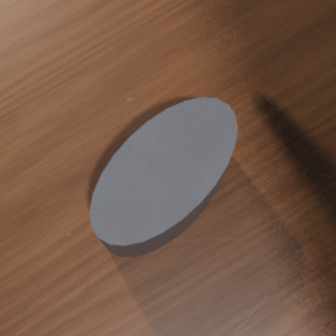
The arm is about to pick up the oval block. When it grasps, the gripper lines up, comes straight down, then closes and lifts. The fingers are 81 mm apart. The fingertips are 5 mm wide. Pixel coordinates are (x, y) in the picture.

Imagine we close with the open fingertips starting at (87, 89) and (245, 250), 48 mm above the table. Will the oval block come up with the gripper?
No.
